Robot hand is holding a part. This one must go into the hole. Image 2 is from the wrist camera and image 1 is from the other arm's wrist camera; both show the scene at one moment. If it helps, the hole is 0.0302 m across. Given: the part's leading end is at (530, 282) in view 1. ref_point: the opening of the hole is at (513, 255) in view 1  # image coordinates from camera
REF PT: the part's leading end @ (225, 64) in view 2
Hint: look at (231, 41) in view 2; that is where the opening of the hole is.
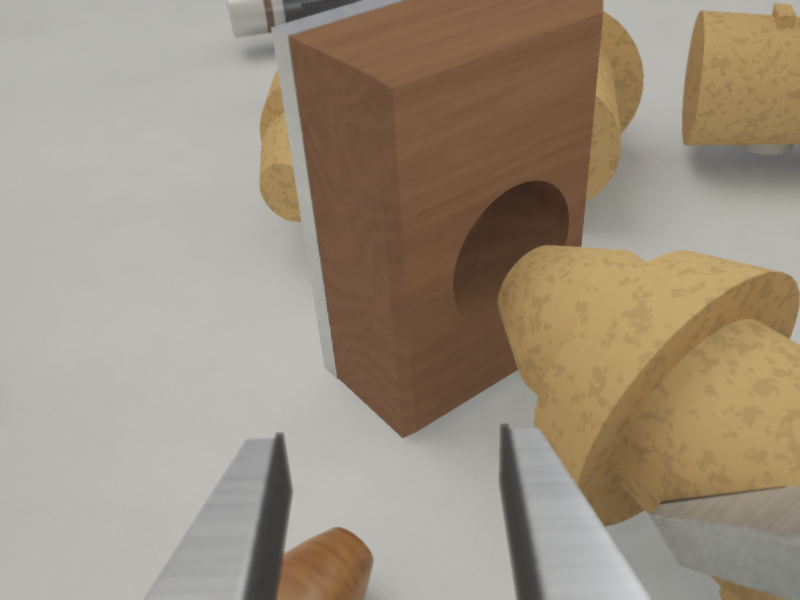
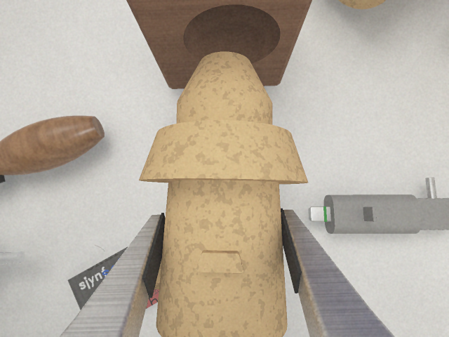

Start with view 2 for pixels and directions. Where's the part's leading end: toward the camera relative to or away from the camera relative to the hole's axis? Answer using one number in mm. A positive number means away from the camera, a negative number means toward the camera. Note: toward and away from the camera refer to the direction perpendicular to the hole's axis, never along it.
1.6
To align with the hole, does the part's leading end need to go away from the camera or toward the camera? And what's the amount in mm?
1.6 mm toward
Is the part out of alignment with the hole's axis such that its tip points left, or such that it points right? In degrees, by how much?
2 degrees right
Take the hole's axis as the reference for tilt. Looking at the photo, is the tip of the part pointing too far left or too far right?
It's pointing too far right.
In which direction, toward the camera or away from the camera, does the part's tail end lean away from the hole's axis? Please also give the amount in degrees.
5 degrees away
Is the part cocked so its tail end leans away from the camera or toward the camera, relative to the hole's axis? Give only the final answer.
away
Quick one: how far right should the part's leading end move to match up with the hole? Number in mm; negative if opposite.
2.2
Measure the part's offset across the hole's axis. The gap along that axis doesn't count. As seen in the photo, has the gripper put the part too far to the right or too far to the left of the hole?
It has put it too far to the left.
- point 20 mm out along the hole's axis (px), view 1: (593, 303)
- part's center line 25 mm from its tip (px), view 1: (632, 361)
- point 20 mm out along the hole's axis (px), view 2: (233, 101)
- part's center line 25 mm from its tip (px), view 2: (224, 142)
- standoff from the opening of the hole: 6.9 mm
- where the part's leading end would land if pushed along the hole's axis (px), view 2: (224, 44)
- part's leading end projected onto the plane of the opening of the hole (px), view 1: (504, 266)
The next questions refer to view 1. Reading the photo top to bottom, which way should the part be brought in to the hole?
Toward the top
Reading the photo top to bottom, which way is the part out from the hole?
Toward the bottom
